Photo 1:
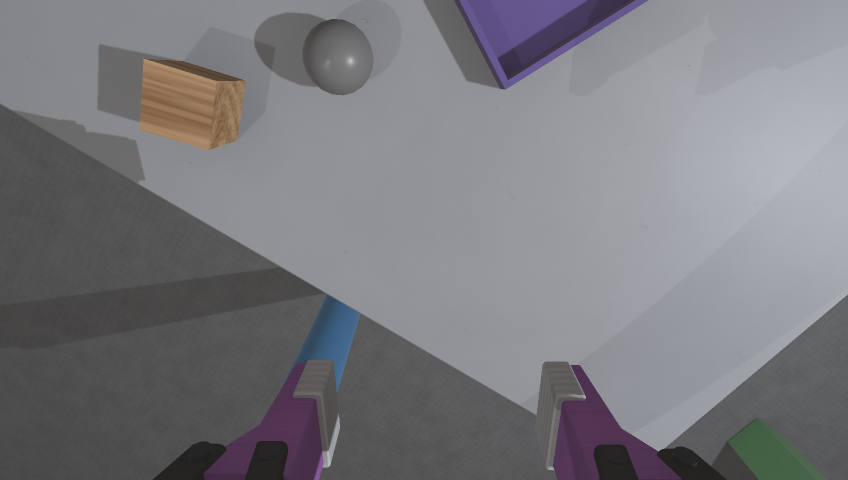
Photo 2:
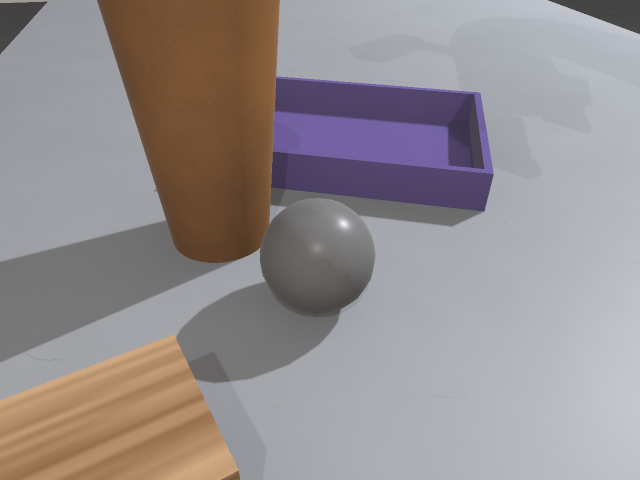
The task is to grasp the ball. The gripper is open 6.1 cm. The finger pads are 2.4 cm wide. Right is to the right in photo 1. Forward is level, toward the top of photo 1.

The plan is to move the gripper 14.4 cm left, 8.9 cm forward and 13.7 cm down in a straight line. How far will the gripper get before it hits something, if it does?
All the way
